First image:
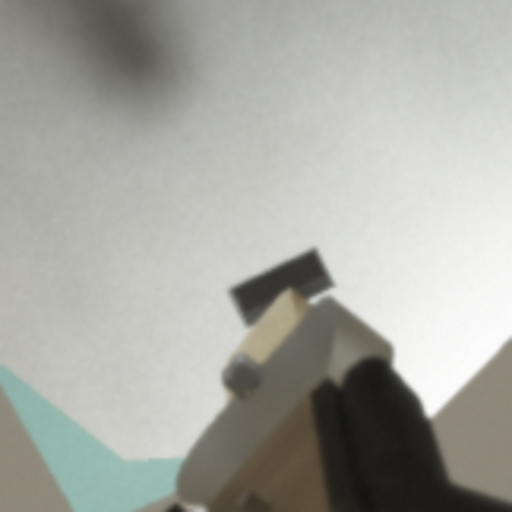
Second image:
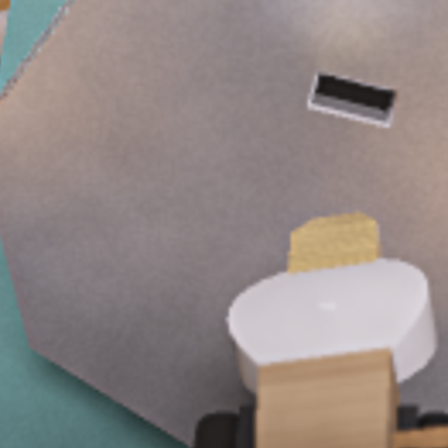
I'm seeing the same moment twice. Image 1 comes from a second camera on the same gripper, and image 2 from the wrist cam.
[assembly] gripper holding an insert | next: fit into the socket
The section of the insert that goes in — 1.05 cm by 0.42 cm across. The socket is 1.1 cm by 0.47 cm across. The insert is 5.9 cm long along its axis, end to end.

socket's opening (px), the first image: (280, 287)
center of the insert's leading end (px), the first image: (271, 322)
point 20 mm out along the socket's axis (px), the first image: (290, 347)
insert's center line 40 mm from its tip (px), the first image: (293, 493)
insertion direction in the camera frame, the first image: [0.00, -0.31, 0.95]
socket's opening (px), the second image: (353, 99)
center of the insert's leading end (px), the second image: (337, 223)
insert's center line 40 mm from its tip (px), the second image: (329, 405)
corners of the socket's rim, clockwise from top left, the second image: (319, 74), (396, 94), (387, 124), (310, 105)
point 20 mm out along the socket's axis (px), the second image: (351, 162)
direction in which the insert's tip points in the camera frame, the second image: [0.00, -0.47, 0.88]
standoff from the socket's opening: 26.4 mm
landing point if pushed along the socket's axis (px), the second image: (341, 135)
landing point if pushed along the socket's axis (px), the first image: (261, 245)
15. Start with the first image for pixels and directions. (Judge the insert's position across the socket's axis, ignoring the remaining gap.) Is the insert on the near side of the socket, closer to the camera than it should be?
Yes
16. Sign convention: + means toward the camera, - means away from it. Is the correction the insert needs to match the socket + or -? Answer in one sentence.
The correction is -.
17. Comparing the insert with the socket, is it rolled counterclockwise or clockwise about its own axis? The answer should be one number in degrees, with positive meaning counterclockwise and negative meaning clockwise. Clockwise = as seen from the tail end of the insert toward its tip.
24
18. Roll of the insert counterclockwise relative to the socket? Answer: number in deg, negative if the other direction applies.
24
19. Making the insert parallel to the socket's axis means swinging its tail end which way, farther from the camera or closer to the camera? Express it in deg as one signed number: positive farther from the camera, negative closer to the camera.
0
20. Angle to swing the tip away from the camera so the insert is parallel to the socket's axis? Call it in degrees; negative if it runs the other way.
0
